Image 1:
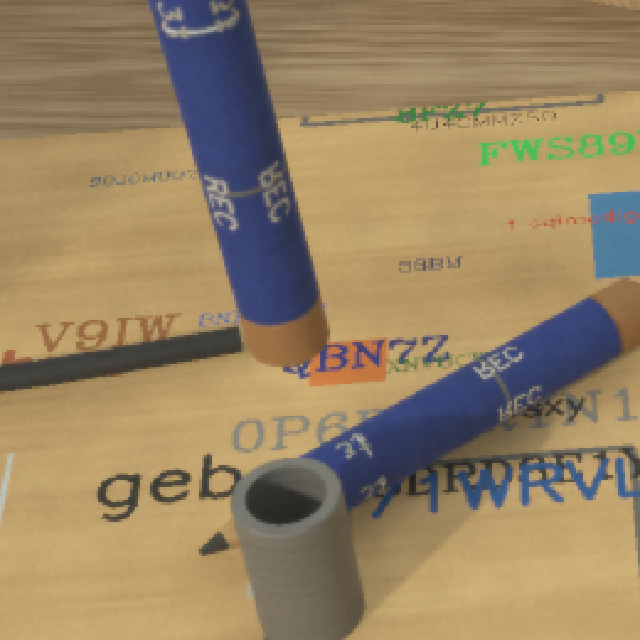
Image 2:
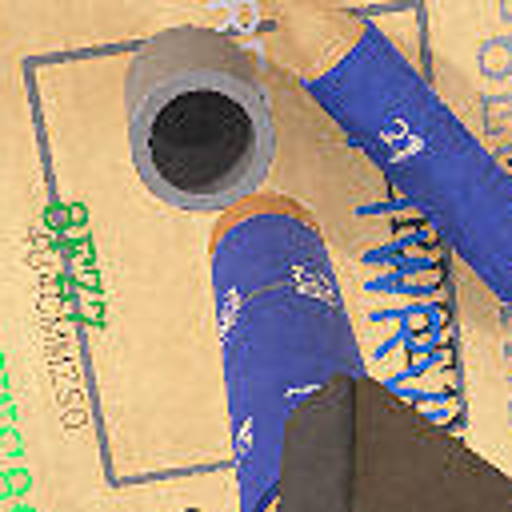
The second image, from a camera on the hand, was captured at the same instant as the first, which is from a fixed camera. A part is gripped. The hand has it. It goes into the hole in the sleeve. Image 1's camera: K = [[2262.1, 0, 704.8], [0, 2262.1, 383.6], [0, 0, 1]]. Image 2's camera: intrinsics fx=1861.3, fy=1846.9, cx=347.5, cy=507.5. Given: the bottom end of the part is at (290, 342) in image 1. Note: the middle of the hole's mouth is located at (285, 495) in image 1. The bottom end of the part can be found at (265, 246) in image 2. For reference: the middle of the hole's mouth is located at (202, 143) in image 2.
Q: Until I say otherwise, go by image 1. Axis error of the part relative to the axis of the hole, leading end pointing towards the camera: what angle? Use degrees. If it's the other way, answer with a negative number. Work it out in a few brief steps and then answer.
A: If it were straight, the part would be seen about 49° from end-on
It's seen about 48° from end-on
Its tail end leans 49 - 48 = 1° towards the camera, so its leading end points away from the camera
Answer: -1
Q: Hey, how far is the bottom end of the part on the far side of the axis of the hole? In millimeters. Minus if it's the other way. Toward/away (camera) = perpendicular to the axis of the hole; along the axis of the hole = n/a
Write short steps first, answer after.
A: Image 1: leading end at (290, 342), hole at (285, 495)
Image 2: leading end at (265, 246), hole at (202, 143)
Let g be the gap along the axis, d the offset away from image 1's camera, and s the offset to the right in image 1
s ≈ 6.4 mm
In image 1 it looks 25.2 mm out along the axis: 0.71 g + 0.7 d - 0.01 s = 25.2
In image 2 it looks 4.4 mm across the axis (right is positive): 0.99 d + 0.12 s = 4.4
Solving: g = 32.0 mm, d = 3.7 mm
Answer: 3.7
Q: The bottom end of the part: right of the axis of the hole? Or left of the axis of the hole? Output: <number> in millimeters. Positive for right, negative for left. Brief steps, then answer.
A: Leading end at (290, 342), hole at (285, 495)
Gap along the axis ≈ 31.8 mm
Pushed straight in, it lands at (318, 473)
Its miss has a component of 36.2 px right
Scale that way ≈ 5.66 px/mm
Offset = 36.2 / 5.66 = 6.4 mm
Answer: 6.4
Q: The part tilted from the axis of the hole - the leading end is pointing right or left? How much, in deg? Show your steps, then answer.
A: Leading end at (290, 342)
50 mm back along its center line: (227, 110)
If it were straight, that would be at (239, 105)
The difference has a component of 12.7 px left
At about 6.54 px/mm, that's 12.7 / 6.54 = 1.9 mm
Its tail end leans asin(1.9 / 50) = 2° that way, so its leading end points right
Answer: right, 2 degrees
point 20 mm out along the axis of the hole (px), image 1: (267, 414)
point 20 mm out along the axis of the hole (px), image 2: (212, 182)
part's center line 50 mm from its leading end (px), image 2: (296, 385)
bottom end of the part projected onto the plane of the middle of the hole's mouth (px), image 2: (244, 176)
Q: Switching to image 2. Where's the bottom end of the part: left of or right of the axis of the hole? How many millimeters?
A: right, 4.3 mm
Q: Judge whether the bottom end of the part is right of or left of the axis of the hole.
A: right
